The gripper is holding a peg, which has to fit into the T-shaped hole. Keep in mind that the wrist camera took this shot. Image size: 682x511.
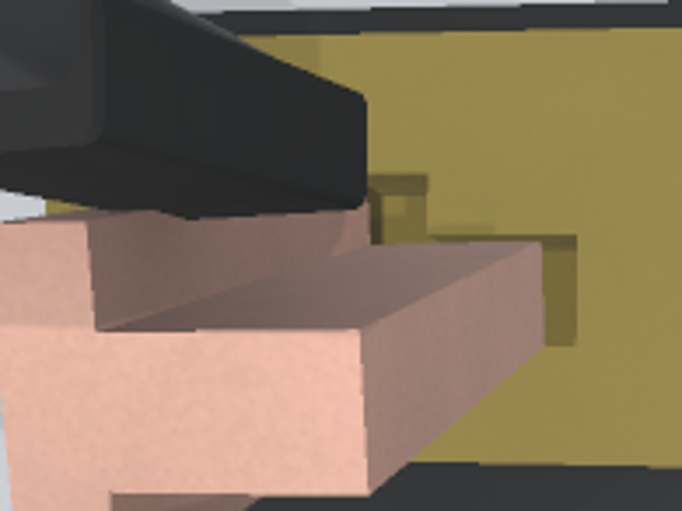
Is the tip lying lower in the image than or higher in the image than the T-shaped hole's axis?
Lower
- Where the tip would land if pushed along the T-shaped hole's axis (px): (461, 309)
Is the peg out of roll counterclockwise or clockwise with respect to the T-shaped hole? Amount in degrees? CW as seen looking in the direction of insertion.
Counterclockwise, 1 deg
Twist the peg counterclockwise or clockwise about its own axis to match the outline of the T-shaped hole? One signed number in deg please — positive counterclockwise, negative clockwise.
-1
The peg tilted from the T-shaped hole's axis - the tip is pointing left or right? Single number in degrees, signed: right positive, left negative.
4
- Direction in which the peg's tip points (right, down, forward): [0.22, -0.18, 0.96]
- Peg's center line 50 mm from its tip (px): (271, 368)
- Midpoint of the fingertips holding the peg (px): (260, 391)
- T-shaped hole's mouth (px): (460, 289)
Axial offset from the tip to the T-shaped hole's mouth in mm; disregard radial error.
Hard to tell when looking along the axis: roughly 7 to 29 mm. A side view would settle it.
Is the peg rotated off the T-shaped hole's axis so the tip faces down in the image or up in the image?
Up
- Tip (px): (422, 295)
